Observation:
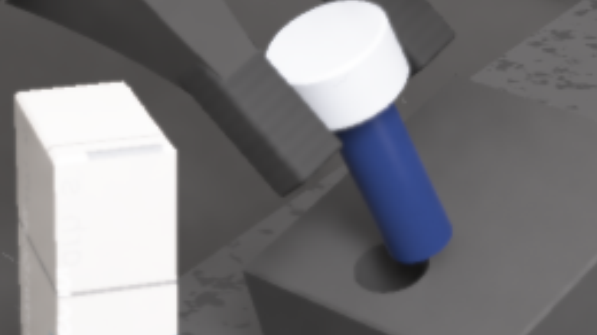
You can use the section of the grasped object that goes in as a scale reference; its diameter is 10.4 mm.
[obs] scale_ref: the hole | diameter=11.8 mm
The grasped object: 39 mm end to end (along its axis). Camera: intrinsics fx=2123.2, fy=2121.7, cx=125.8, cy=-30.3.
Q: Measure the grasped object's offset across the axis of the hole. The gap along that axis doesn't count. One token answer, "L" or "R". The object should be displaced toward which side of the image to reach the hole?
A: L
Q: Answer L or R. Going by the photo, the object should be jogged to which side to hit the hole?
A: L
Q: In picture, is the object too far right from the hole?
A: Yes
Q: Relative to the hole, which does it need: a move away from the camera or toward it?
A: toward
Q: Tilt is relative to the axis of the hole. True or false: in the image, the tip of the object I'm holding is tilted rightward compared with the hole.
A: True
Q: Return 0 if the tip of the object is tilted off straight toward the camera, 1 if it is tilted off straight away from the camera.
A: 0
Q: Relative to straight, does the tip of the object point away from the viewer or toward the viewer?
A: toward
